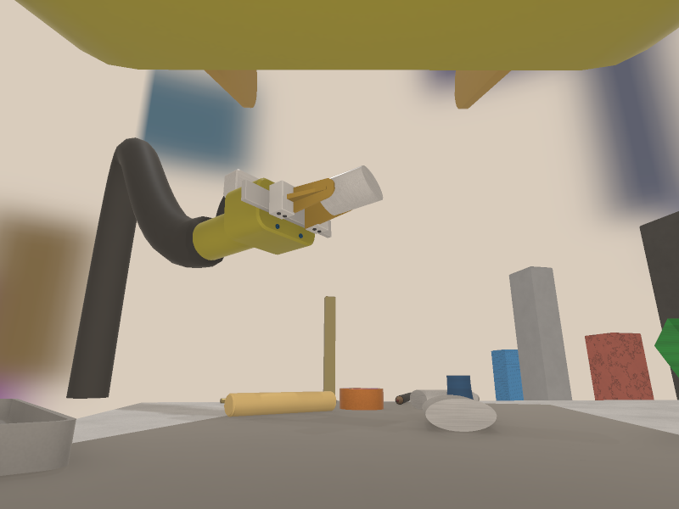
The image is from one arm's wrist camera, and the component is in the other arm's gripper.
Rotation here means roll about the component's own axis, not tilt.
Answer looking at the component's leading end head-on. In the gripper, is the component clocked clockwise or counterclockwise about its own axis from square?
Clockwise
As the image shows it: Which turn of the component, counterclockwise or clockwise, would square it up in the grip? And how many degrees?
Counterclockwise, 29°
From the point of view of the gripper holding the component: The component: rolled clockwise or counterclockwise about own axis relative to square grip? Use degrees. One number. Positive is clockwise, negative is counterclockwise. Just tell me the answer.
-29
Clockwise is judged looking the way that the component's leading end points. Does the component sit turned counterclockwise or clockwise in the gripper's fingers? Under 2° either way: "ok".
Counterclockwise
